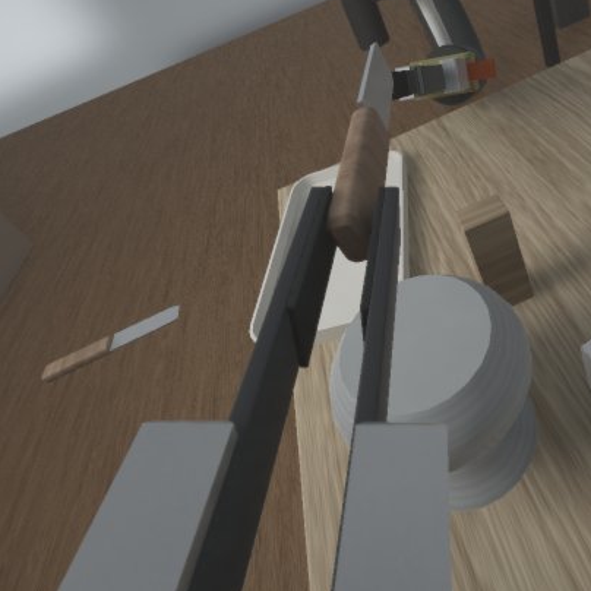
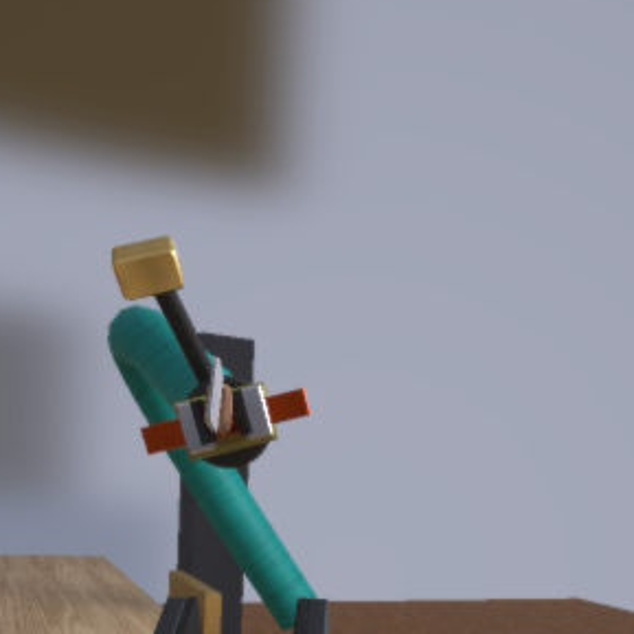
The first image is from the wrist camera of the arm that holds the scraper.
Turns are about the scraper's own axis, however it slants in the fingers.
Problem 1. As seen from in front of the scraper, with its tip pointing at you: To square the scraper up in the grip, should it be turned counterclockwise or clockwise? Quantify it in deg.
counterclockwise, 22 degrees

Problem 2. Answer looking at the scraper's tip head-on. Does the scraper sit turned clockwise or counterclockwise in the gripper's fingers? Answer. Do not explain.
clockwise

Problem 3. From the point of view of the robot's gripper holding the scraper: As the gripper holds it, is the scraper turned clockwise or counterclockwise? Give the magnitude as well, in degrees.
counterclockwise, 22 degrees

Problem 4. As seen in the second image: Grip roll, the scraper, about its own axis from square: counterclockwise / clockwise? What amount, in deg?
clockwise, 22 degrees
